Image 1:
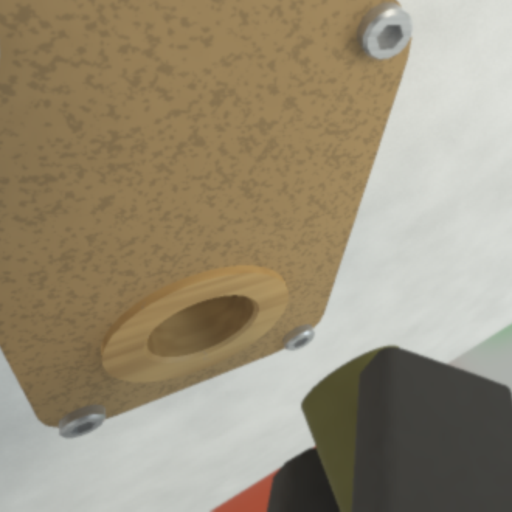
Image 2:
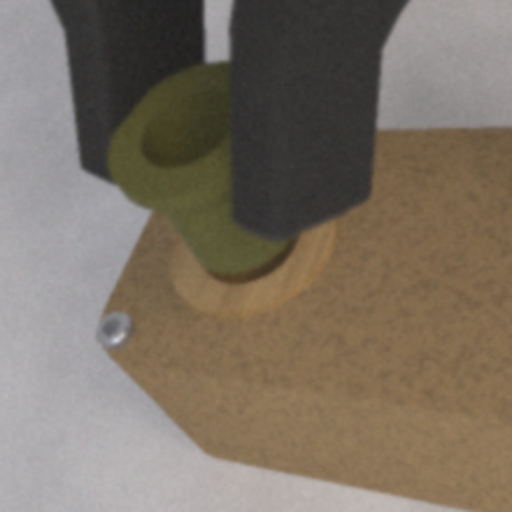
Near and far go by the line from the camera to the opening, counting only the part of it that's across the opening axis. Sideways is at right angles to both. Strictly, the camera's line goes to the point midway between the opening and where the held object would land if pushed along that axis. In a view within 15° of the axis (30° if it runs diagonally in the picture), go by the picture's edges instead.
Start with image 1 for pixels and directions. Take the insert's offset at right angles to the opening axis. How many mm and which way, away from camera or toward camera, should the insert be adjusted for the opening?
10.8 mm away from the camera.
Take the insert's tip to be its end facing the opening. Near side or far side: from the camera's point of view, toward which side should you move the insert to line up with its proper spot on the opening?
Far side
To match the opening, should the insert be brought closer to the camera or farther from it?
Farther
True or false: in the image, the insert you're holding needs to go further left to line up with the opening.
True
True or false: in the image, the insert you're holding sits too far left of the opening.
False
